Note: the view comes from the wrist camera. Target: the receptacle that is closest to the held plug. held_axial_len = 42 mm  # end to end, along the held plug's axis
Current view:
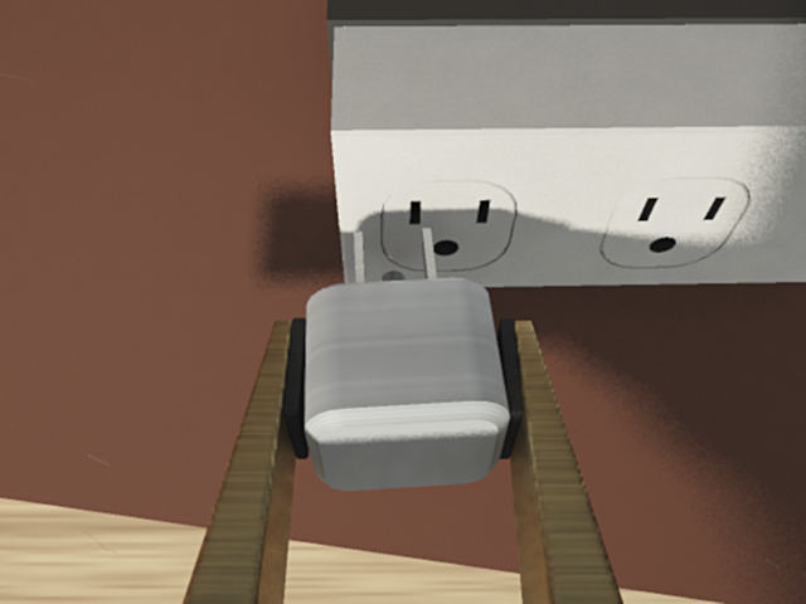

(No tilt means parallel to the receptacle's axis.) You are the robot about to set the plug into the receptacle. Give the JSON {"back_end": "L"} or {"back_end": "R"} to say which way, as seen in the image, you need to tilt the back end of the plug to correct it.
{"back_end": "L"}
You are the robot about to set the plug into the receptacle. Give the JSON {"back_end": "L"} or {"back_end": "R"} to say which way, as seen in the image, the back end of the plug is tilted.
{"back_end": "R"}
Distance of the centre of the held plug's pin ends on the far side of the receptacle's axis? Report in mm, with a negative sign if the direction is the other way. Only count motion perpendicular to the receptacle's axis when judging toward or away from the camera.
4
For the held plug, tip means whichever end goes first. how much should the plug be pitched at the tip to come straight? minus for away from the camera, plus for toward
+4°
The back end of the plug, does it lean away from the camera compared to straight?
No
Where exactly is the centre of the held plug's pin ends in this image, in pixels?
(392, 257)
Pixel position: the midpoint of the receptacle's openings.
(447, 229)
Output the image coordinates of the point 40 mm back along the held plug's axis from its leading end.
(407, 445)
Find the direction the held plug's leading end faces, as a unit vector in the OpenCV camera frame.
[-0.07, -0.80, 0.60]
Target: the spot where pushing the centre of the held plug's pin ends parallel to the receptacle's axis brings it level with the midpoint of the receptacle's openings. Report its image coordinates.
(392, 244)
